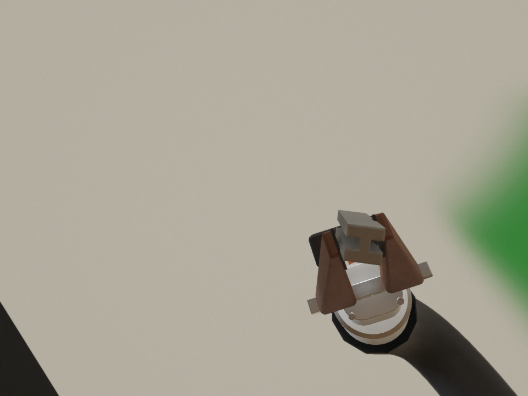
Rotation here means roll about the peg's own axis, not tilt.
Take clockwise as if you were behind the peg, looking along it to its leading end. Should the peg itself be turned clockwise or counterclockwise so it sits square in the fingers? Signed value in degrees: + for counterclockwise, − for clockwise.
-26
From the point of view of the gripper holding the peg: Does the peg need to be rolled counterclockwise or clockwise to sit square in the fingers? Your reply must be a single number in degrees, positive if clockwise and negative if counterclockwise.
26
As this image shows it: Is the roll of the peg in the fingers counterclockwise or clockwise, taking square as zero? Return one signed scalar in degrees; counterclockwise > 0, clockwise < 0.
-26
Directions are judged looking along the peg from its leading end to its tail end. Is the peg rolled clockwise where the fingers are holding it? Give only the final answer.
Yes
